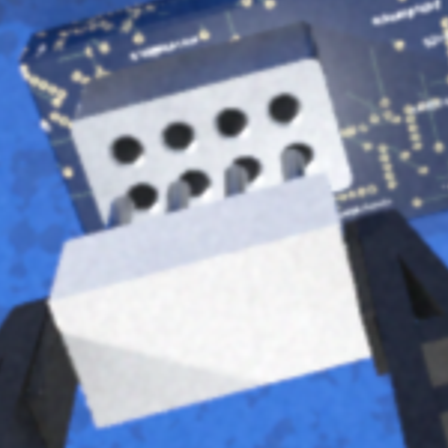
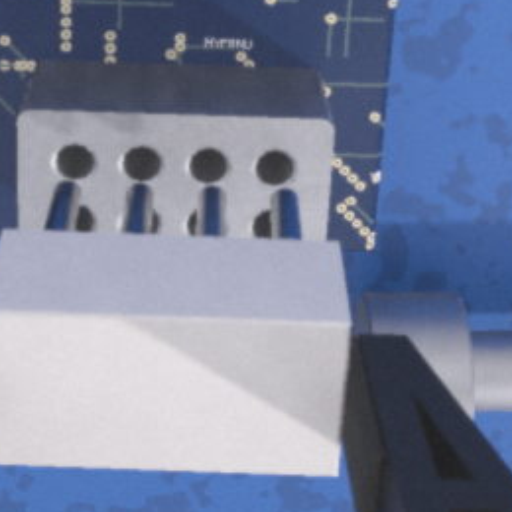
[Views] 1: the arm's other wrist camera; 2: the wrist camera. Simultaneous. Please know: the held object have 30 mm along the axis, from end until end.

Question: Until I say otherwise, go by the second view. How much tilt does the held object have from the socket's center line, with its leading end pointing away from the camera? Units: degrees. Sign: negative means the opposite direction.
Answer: -2
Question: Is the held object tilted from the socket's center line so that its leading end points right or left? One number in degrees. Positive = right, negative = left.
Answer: 1
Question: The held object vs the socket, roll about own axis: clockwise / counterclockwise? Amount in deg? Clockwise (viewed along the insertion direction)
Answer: 0°
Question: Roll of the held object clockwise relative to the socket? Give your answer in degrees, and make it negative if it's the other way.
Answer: 0
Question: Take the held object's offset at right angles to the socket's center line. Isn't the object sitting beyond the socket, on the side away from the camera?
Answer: No
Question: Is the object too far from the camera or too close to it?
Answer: Too close to the camera, by 2.2 mm.
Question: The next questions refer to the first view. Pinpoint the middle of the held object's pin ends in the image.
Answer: x=214, y=208
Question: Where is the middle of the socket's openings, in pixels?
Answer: x=212, y=155
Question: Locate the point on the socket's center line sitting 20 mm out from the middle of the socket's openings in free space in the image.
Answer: x=211, y=222
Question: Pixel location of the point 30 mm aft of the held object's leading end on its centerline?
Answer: x=215, y=329
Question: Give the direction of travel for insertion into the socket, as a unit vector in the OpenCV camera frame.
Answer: [-0.02, -0.33, 0.94]
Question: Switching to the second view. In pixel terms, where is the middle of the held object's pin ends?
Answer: x=175, y=227
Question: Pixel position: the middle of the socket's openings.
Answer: x=173, y=196
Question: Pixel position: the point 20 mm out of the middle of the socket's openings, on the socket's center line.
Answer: x=171, y=281
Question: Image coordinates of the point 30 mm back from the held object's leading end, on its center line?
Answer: x=162, y=396
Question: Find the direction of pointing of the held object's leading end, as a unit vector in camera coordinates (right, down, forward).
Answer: [0.01, -0.38, 0.92]
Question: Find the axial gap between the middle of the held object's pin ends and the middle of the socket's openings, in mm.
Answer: 12.1 mm
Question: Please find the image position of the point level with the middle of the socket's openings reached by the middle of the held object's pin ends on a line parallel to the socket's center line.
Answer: x=176, y=180
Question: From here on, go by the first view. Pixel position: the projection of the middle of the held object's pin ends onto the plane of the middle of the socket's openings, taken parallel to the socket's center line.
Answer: x=215, y=168
